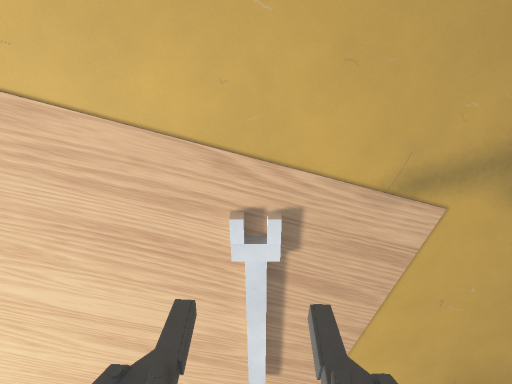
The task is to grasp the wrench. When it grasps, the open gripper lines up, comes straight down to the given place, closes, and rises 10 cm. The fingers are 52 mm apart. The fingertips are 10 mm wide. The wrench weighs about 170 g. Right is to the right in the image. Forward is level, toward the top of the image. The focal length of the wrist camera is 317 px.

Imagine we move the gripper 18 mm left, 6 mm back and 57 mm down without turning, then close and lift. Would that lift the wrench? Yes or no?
No

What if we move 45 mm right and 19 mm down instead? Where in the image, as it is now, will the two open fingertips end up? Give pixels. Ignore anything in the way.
[289, 279] and [391, 282]

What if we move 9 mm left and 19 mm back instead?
[182, 334] and [287, 337]

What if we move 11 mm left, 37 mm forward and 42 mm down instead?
[182, 193] and [282, 196]

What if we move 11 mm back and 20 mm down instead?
[205, 291] and [302, 295]
